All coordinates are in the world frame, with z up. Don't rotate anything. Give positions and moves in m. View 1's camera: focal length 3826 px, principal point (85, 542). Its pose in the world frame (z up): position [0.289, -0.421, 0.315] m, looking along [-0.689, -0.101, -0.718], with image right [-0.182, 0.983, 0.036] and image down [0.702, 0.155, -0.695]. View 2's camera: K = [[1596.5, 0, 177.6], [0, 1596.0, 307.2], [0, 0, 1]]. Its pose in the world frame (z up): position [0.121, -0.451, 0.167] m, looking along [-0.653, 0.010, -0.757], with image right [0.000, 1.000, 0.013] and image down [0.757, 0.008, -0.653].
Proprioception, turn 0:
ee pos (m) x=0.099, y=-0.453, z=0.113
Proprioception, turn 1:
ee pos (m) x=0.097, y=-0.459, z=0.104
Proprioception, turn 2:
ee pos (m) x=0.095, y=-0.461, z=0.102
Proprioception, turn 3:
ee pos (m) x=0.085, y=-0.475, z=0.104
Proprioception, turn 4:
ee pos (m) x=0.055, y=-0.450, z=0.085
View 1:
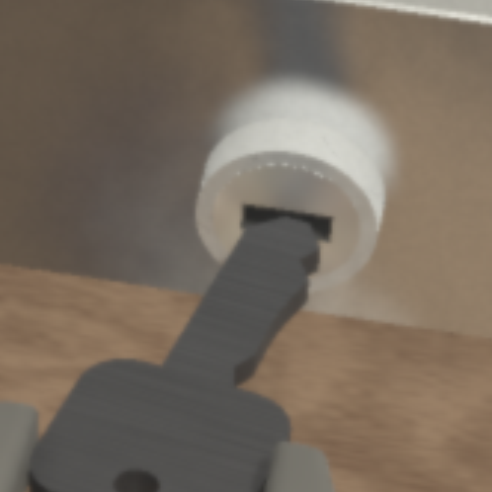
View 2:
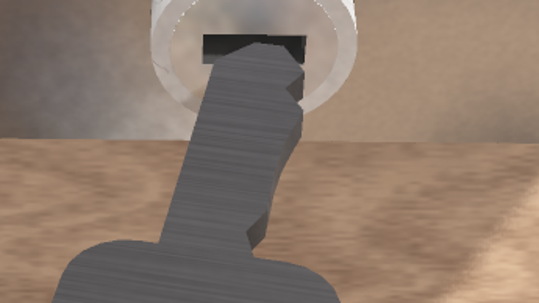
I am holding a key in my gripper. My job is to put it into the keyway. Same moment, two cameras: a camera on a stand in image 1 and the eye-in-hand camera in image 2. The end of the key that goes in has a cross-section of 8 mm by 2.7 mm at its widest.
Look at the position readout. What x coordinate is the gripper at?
0.055 m

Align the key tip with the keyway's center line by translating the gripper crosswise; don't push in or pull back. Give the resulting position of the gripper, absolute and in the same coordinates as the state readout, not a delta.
x=0.055, y=-0.451, z=0.084

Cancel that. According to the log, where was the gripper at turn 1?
x=0.097, y=-0.459, z=0.104
